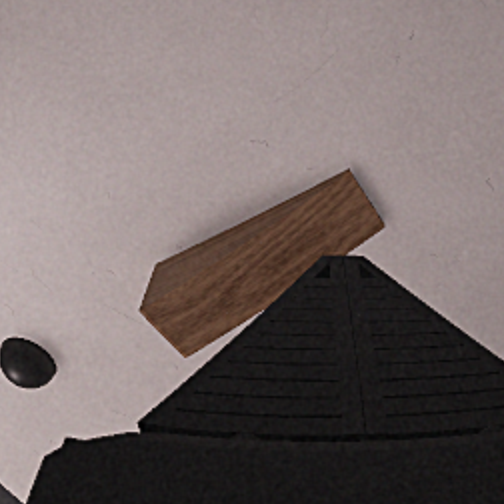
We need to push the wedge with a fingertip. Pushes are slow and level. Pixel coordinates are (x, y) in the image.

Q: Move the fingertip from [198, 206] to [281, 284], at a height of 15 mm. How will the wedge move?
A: It slides, and turns clockwise by about 45° (seen from above).
